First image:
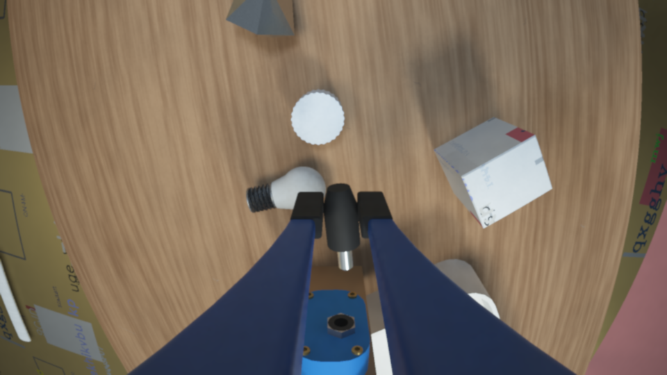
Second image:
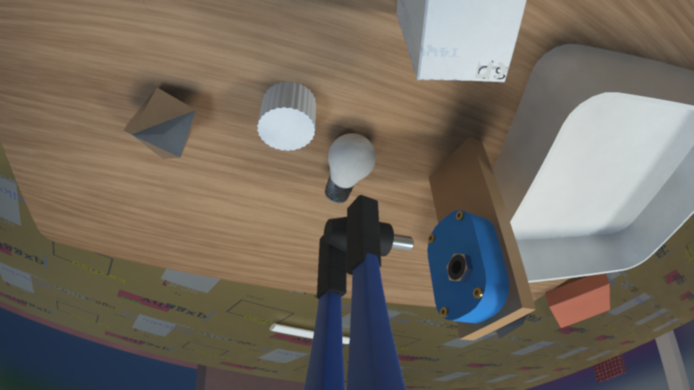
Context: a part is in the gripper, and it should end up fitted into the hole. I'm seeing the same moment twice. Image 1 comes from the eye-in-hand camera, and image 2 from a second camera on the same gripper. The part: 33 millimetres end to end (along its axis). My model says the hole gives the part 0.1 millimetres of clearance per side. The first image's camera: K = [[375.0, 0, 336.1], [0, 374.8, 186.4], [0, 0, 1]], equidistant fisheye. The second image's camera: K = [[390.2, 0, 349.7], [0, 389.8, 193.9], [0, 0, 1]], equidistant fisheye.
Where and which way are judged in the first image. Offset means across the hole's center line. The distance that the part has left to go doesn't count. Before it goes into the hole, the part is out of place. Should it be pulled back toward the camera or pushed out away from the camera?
Pulled back
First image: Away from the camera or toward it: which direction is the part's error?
Away from the camera.
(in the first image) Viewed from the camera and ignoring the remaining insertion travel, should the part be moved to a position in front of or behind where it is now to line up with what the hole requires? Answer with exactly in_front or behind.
in_front
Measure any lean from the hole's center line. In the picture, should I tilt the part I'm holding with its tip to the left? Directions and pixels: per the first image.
Yes
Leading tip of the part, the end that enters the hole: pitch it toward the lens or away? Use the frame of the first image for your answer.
Toward the lens
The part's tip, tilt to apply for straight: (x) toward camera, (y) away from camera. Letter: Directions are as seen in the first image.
x
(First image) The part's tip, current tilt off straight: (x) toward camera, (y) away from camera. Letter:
y
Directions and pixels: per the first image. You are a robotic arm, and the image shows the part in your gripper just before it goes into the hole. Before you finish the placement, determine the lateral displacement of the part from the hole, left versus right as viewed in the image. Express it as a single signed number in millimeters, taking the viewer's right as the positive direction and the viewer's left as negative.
+2 mm
